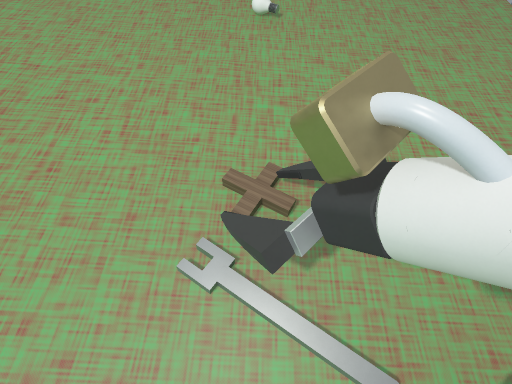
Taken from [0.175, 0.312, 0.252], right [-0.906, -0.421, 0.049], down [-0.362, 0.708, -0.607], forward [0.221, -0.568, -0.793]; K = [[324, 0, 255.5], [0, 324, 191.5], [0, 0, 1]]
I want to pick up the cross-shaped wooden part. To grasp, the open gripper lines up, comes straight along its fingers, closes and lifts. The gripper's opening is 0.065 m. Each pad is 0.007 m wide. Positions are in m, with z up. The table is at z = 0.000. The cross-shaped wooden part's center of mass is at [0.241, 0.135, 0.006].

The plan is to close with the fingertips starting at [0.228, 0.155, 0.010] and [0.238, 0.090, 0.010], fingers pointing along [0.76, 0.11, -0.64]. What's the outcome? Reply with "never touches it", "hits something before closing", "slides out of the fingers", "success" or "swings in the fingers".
success
